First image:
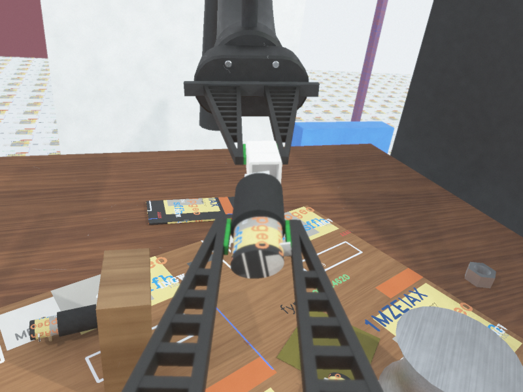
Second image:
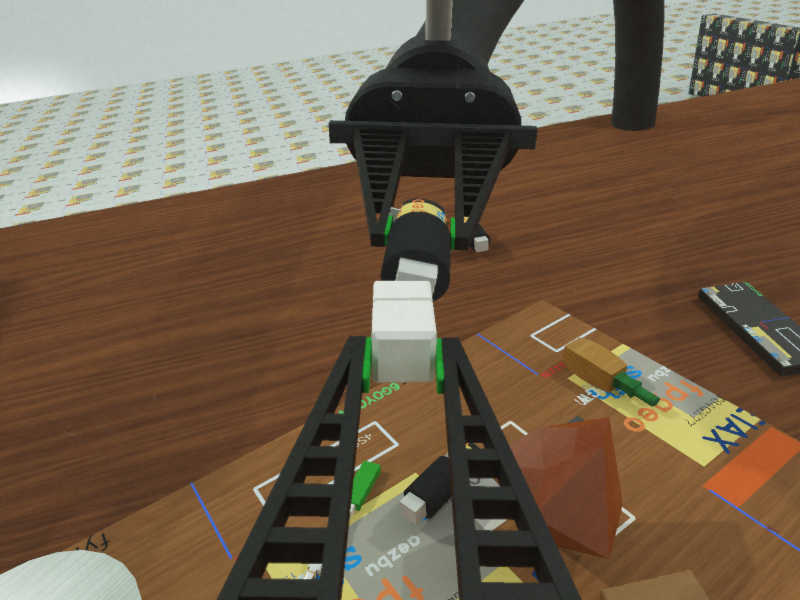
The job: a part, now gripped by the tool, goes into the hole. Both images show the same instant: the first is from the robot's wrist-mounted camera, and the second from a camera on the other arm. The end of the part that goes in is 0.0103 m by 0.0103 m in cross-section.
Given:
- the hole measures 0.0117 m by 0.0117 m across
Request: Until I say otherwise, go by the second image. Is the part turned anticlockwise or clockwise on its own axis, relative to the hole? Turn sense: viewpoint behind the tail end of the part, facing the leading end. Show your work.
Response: Across its leading end, its midline runs from (395, 287) to (431, 294)
Matched to the hole, that would run from (395, 290) to (432, 291)
So it's rolled about 10° anticlockwise
Answer: Anticlockwise

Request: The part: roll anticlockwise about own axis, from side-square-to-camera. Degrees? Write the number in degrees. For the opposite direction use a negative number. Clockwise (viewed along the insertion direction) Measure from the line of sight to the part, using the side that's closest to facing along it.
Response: +6

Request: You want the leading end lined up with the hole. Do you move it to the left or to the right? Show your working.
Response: Leading end at (413, 291), hole at (401, 305)
Gap along the axis ≈ 6.3 mm
Pushed straight in, it lands at (414, 303)
Its miss has a component of 12.8 px to the right
Scale that way ≈ 3.92 px/mm
Offset = 12.8 / 3.92 = 3.3 mm
Answer: Left

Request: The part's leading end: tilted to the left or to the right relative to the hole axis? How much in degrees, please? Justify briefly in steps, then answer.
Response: Leading end at (413, 291)
50 mm back along its center line: (422, 217)
If it were straight, that would be at (408, 217)
The difference has a component of 14.0 px to the right
At about 2.99 px/mm, that's 14.0 / 2.99 = 4.7 mm
Its tail end leans asin(4.7 / 50) = 5° that way, so its leading end points to the left
Answer: 5 deg left

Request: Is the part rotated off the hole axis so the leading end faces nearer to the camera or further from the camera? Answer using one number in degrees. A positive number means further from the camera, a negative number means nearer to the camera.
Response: 0

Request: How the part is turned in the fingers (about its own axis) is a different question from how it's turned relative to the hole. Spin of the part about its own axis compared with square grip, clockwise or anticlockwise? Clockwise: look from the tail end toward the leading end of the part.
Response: Anticlockwise

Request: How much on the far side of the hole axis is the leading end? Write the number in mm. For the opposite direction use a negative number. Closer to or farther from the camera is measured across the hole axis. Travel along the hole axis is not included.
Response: -0.3
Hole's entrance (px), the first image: (265, 176)
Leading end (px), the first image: (259, 182)
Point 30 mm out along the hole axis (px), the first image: (273, 214)
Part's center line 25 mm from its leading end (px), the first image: (258, 215)
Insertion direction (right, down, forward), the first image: [-0.09, -0.51, 0.86]
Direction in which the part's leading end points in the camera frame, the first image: [0.01, -0.51, 0.86]
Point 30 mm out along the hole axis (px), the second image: (399, 253)
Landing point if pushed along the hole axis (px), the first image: (257, 175)

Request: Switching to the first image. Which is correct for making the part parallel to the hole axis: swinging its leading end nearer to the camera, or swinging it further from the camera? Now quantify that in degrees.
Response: 1 deg nearer
